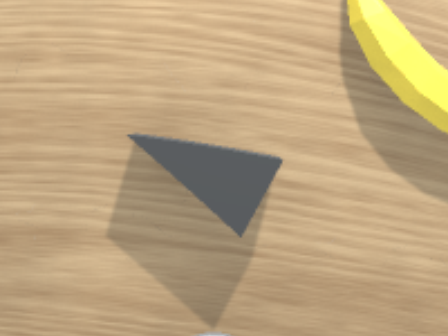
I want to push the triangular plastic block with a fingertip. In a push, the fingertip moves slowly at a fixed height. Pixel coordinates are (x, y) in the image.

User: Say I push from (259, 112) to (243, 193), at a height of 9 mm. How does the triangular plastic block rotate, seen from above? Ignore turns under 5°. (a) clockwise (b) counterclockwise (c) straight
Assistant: a
